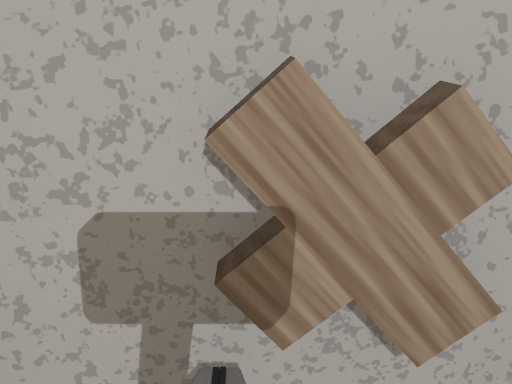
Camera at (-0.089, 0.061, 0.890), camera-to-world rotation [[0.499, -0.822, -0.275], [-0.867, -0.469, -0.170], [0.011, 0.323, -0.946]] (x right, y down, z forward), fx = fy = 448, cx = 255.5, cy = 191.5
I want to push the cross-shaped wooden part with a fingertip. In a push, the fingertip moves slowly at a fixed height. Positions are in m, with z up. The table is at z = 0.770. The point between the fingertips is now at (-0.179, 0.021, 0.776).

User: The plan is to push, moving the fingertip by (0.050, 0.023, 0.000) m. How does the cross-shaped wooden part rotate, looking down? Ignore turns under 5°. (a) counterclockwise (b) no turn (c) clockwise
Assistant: c
